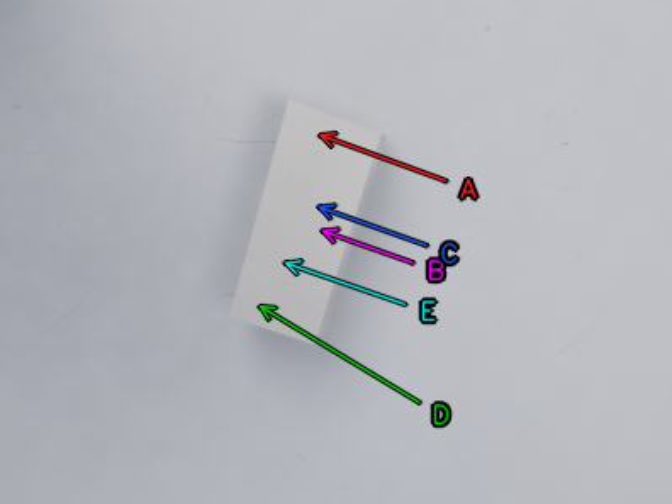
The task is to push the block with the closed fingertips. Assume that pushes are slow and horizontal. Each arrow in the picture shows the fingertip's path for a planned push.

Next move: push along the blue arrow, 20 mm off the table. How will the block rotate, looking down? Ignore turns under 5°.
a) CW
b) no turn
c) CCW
c
